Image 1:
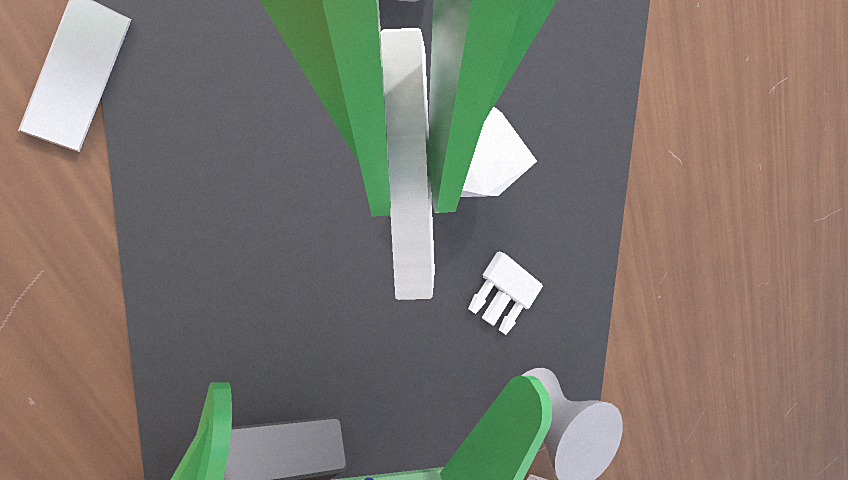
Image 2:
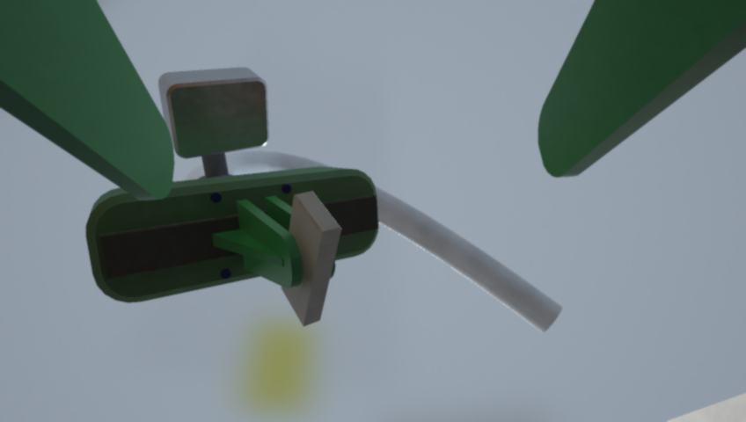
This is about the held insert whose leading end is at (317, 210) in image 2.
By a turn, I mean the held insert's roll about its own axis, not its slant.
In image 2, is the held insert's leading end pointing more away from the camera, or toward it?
toward
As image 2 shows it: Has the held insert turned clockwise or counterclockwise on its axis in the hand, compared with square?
counterclockwise
